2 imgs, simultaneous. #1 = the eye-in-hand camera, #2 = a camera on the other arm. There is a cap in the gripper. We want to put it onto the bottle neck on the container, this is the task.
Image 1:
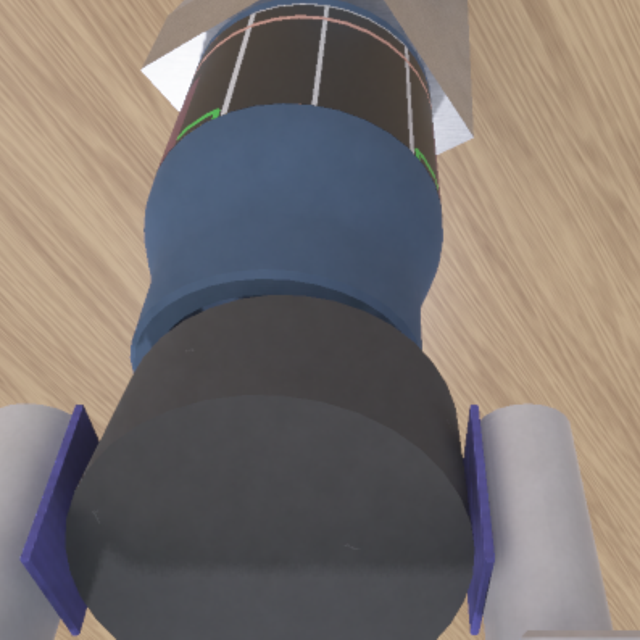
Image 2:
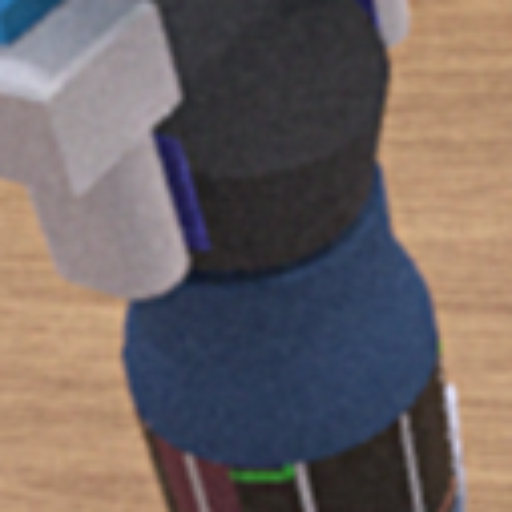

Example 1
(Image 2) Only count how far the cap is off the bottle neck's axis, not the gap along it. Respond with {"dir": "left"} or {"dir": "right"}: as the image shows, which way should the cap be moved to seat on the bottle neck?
{"dir": "right"}
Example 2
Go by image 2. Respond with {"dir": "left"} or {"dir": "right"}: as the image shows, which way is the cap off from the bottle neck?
{"dir": "left"}
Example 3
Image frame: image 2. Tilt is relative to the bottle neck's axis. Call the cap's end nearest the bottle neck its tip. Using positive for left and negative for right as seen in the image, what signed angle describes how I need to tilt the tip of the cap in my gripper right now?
-11.9°
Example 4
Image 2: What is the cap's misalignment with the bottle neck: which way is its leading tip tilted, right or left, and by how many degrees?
Left, 11.9 degrees
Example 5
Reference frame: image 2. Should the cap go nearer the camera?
No
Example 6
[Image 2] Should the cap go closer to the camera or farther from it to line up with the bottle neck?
Farther
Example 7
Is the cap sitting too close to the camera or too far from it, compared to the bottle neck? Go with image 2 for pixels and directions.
Too close
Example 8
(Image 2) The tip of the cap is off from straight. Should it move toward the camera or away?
toward
